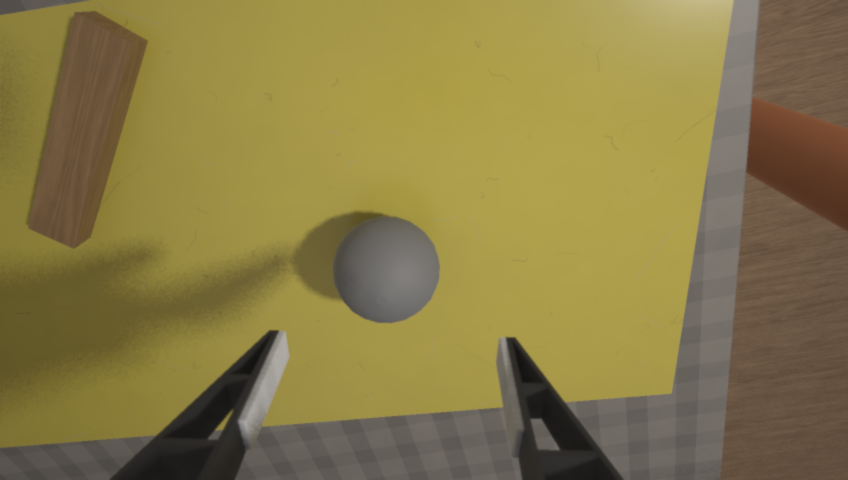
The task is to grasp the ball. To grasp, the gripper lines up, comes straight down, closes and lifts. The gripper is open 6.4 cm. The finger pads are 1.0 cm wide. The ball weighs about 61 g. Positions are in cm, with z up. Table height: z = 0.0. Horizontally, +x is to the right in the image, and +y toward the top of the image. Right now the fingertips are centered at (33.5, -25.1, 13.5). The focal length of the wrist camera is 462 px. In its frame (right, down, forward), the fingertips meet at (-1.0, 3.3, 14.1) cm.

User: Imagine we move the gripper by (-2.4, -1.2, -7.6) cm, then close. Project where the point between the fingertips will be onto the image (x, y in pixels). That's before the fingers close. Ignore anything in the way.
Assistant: (354, 255)

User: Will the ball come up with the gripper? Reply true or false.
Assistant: false

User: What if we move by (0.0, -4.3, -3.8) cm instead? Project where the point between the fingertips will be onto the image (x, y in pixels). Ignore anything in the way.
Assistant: (402, 363)

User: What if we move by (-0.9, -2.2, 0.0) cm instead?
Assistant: (367, 397)

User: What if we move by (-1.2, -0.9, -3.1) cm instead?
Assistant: (367, 309)

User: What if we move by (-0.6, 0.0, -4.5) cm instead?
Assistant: (386, 268)
